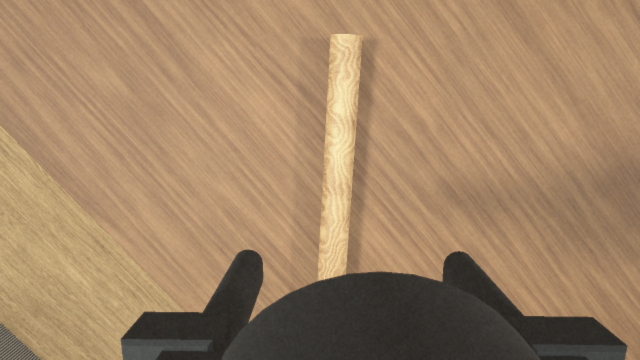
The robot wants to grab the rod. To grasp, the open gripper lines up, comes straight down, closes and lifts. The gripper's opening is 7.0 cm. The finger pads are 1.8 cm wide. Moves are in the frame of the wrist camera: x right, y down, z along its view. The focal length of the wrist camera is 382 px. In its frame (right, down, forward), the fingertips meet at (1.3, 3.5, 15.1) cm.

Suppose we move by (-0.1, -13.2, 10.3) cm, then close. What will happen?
It's held firmly, and lifts cleanly.

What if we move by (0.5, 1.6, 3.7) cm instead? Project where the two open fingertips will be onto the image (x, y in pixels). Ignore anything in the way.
(285, 284) and (428, 286)

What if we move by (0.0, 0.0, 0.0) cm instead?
(263, 269) and (442, 270)

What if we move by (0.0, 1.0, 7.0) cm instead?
(281, 257) and (402, 258)

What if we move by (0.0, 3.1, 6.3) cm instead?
(280, 298) and (405, 299)

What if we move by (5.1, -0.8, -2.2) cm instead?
(405, 260) and (615, 262)

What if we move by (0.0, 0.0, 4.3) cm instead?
(276, 249) and (414, 250)

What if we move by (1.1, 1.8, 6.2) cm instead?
(299, 275) and (425, 276)

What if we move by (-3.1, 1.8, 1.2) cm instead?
(196, 303) and (360, 305)
